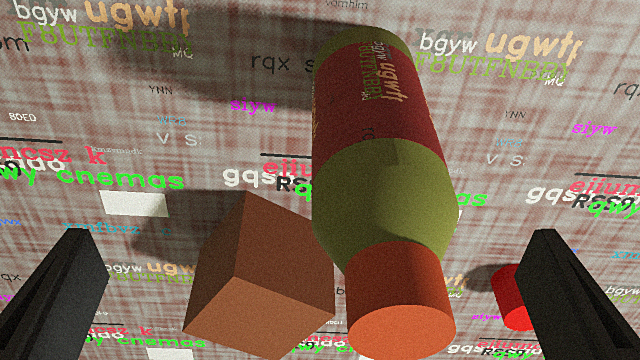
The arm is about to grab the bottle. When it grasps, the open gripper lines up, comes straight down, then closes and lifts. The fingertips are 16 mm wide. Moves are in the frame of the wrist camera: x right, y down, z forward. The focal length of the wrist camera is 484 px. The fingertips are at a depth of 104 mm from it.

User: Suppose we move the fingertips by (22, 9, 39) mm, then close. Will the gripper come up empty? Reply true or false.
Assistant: false

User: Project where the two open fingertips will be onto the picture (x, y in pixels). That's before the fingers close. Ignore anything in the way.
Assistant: (236, 263) and (543, 263)

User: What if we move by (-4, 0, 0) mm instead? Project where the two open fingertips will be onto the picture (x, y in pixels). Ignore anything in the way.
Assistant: (81, 253) and (504, 253)

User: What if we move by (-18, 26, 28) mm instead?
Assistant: (81, 334) and (416, 334)

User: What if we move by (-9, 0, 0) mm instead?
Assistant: (60, 253) and (483, 253)

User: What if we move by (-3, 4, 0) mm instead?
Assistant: (88, 272) and (511, 272)
